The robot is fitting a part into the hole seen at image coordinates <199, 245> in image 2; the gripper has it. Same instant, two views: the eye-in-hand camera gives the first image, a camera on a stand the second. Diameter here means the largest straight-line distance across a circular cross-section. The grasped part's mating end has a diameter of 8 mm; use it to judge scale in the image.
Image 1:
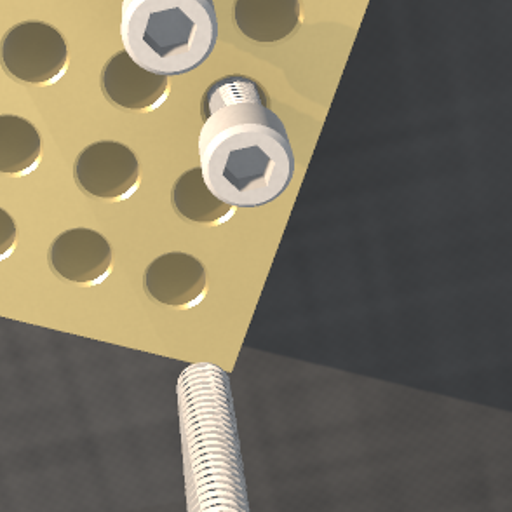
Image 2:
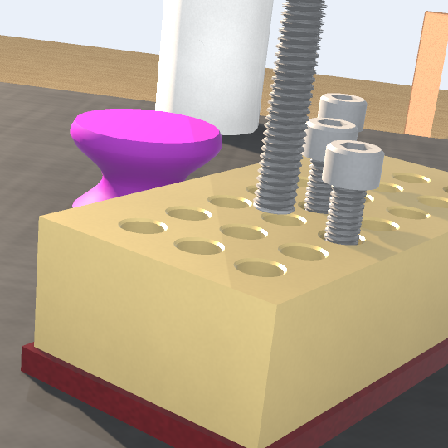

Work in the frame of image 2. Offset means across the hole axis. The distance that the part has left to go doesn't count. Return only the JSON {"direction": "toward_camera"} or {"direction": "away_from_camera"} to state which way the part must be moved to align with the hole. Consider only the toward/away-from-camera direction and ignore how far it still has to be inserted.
{"direction": "away_from_camera"}
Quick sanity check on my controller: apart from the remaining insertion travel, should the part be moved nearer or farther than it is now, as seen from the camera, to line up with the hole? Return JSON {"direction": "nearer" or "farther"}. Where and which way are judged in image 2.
{"direction": "farther"}
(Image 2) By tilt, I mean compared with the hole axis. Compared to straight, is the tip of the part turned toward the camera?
Yes
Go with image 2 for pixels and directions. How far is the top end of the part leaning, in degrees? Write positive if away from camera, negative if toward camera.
+2°
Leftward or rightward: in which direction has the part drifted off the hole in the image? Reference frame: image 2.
Rightward
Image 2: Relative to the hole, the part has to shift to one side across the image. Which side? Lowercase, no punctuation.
left
